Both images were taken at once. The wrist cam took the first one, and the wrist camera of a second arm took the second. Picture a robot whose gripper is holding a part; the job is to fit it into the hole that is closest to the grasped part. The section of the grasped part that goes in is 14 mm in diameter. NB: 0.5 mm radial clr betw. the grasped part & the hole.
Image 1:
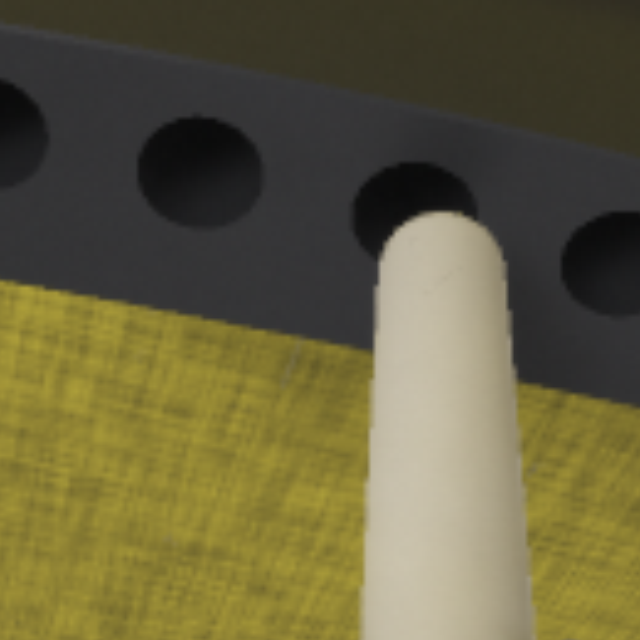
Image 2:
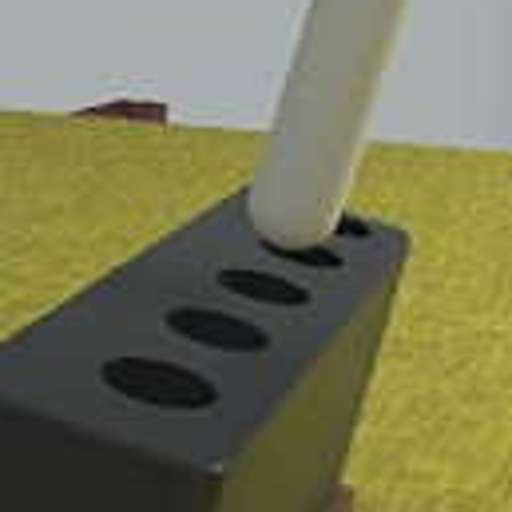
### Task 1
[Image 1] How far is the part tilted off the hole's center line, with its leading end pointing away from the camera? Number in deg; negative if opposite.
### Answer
3.1
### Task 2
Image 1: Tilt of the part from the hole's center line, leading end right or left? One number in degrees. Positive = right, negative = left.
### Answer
-0.5
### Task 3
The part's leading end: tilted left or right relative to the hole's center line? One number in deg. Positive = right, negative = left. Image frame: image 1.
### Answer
-0.5
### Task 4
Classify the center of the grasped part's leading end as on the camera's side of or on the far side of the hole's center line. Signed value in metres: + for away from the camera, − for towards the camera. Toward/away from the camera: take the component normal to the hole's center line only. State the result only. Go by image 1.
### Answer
-0.0009
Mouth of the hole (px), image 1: (414, 218)
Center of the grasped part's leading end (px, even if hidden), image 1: (441, 246)
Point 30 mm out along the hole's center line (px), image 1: (410, 360)
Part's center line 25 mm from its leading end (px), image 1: (443, 359)
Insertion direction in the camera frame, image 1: [-0.02, -0.68, 0.74]
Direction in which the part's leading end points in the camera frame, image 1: [-0.03, -0.64, 0.77]
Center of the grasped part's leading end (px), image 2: (281, 245)
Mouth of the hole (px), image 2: (263, 286)
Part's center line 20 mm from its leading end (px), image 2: (321, 122)
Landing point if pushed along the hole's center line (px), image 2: (268, 294)
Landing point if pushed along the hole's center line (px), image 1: (441, 212)
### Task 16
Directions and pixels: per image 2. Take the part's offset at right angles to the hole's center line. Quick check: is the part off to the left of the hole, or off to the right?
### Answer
It's off to the right.
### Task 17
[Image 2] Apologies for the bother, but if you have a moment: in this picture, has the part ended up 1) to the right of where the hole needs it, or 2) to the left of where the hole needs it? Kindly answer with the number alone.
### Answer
1
